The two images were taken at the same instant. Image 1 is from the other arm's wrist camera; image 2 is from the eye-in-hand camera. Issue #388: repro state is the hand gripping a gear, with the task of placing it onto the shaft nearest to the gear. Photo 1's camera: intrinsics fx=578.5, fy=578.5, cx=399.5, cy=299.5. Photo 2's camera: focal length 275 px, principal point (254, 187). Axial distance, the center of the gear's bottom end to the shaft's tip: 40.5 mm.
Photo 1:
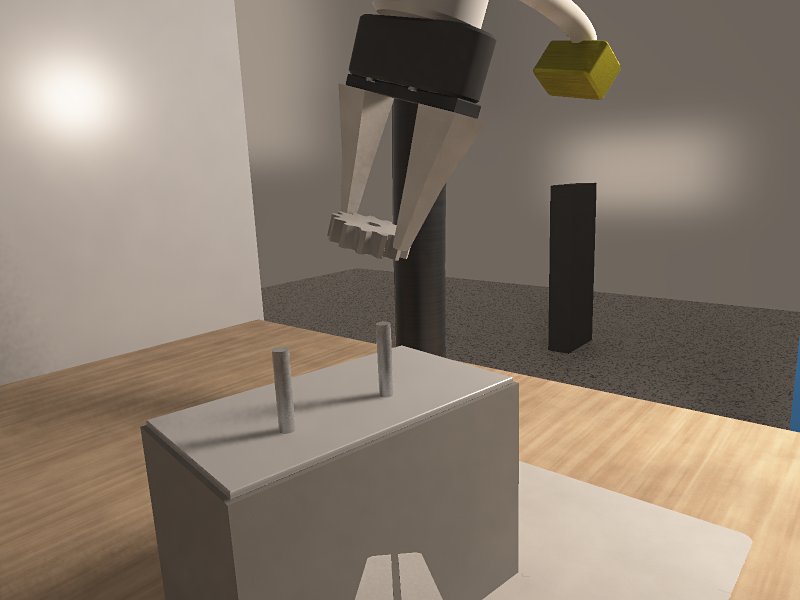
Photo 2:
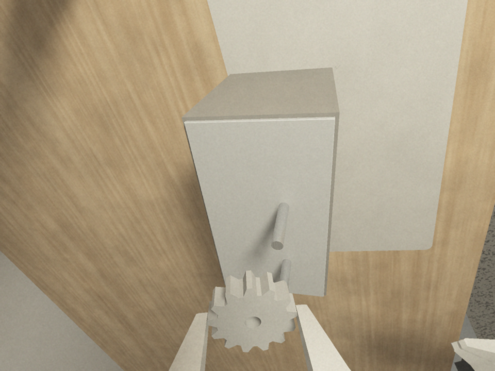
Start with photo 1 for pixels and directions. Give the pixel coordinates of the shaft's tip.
(383, 323)
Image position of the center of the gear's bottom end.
(367, 245)
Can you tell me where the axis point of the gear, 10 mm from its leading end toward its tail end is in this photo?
(372, 227)
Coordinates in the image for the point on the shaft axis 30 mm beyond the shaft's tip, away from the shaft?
(380, 267)
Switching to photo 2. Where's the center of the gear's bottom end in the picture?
(251, 302)
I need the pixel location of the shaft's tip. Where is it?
(277, 245)
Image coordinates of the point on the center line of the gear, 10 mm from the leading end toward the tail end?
(252, 319)
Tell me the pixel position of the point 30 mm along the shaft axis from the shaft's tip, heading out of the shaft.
(270, 286)
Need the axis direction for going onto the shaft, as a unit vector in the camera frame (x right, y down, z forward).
[0.19, -0.56, 0.80]
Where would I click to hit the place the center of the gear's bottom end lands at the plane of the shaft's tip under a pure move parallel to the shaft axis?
(264, 245)
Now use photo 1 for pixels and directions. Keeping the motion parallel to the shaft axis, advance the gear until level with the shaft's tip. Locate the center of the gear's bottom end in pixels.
(371, 321)
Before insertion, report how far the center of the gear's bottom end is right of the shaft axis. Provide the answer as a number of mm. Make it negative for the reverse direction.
-6
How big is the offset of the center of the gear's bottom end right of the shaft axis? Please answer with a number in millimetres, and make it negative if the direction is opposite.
-6
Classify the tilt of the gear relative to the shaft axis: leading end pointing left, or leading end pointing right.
left
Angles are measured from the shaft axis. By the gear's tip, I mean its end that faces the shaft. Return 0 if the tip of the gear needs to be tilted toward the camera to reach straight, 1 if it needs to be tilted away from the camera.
0
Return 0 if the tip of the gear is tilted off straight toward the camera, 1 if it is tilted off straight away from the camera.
1
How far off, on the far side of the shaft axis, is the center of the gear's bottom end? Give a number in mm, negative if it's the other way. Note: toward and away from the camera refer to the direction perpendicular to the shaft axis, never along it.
6
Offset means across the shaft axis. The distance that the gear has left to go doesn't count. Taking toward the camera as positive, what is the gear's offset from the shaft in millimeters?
-6 mm
